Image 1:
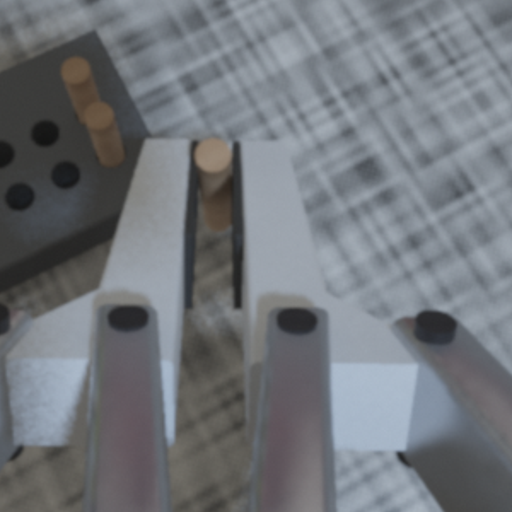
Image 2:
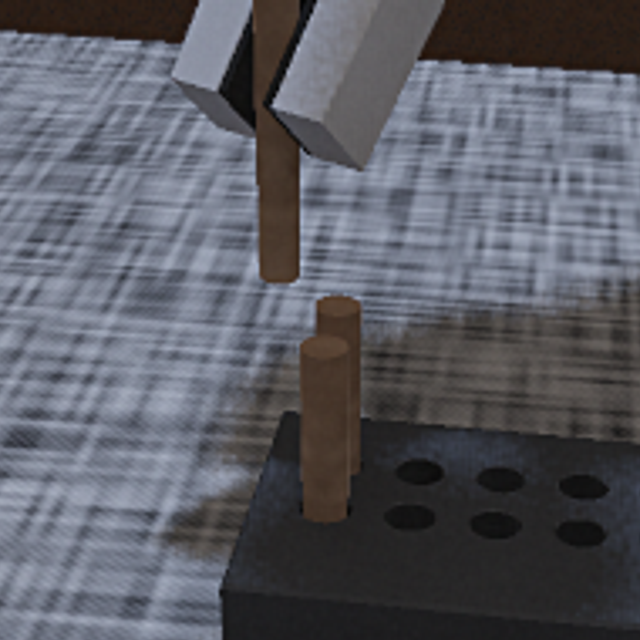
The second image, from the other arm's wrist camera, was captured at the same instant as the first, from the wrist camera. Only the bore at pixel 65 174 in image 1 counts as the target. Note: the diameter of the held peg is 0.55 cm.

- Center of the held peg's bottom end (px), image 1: (218, 218)
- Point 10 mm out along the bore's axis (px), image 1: (57, 159)
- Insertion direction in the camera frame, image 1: [-0.01, 0.30, 0.95]
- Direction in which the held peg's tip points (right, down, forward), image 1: [0.02, 0.31, 0.95]
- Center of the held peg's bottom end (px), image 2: (279, 275)
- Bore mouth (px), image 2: (419, 471)
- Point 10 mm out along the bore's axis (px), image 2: (422, 399)
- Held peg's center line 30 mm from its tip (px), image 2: (276, 36)
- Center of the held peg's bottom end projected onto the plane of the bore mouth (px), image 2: (281, 360)
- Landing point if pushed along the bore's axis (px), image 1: (218, 234)
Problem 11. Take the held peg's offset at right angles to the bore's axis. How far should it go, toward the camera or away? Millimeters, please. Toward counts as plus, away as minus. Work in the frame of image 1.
-21.0 mm
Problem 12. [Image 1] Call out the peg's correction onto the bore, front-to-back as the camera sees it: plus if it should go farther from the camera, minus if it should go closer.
+21.0 mm
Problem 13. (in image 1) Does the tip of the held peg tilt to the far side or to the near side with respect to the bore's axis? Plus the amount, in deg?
Near side, 1 degree
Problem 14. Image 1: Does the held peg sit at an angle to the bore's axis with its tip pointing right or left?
Right
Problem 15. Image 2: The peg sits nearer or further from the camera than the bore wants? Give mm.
Further, 29.0 mm.
